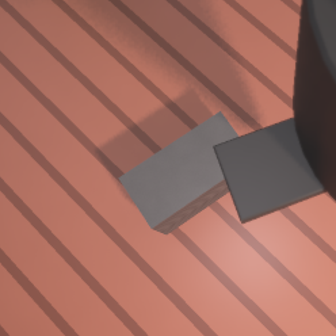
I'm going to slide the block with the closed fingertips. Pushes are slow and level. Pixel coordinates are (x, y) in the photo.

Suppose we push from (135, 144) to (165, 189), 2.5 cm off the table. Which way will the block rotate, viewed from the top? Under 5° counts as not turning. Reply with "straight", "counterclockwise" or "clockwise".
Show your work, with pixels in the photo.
In the photo, it goes mostly down.
The center of mass is at (192, 175).
The push's line passes left of the center of mass.
Pushing down, left of the center of mass, turns it counterclockwise.
Answer: counterclockwise
